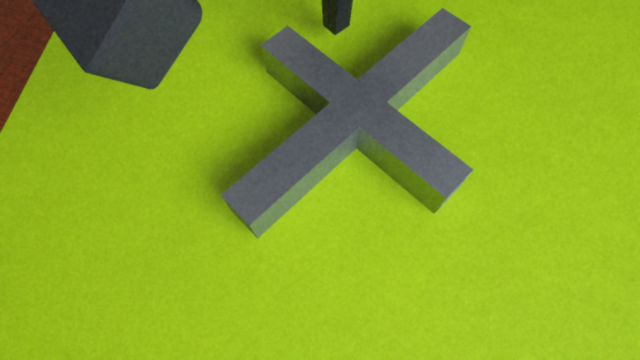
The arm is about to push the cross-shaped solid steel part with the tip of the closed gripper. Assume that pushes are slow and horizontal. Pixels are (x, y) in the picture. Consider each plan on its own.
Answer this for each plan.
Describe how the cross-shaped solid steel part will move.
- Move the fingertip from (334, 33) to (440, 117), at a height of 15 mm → It slides, and turns clockwise by about 35° (seen from above).
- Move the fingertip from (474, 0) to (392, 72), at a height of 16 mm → It slides along with almost no turn.
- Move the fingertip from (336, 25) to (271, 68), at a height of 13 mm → It slides, and turns counterclockwise by about 20° (seen from above).
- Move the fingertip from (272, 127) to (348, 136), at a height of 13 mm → It slides, and turns counterclockwise by about 15° (seen from above).
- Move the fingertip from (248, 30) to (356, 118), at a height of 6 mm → It slides along with almost no turn.
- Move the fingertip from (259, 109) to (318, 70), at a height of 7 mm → It slides, and turns clockwise by about 15° (seen from above).
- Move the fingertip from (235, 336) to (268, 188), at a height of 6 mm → It slides, and turns clockwise by about 15° (seen from above).
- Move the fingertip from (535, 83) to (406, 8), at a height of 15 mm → It slides, and turns counterclockwise by about 25° (seen from above).
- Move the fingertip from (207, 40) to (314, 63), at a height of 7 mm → It slides, and turns clockwise by about 10° (seen from above).
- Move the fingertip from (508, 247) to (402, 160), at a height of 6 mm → It slides along with almost no turn.
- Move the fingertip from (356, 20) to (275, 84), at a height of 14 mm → It slides, and turns counterclockwise by about 25° (seen from above).
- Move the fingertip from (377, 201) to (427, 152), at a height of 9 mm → It slides, and turns counterclockwise by about 20° (seen from above).
